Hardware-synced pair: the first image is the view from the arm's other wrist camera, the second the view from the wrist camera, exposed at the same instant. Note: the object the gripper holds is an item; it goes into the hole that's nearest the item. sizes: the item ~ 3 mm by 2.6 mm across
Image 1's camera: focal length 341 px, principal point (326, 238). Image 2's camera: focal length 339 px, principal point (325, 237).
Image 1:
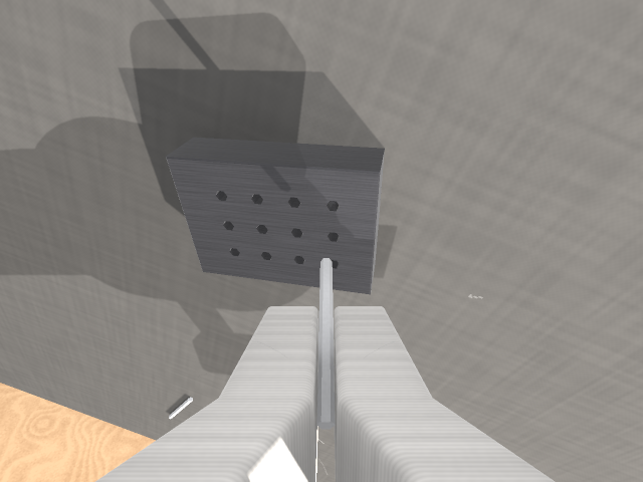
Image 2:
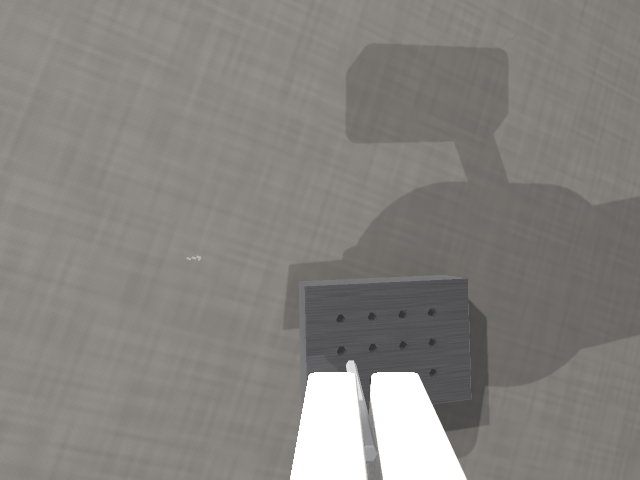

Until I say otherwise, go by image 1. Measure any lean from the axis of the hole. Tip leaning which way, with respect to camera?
Away from the camera.

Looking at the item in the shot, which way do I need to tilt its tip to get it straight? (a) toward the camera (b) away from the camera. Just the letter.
a

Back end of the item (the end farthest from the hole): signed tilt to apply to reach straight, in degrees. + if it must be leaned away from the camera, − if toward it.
4°

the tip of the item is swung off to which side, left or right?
left

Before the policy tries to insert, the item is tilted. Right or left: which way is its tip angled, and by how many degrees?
Left, 11 degrees
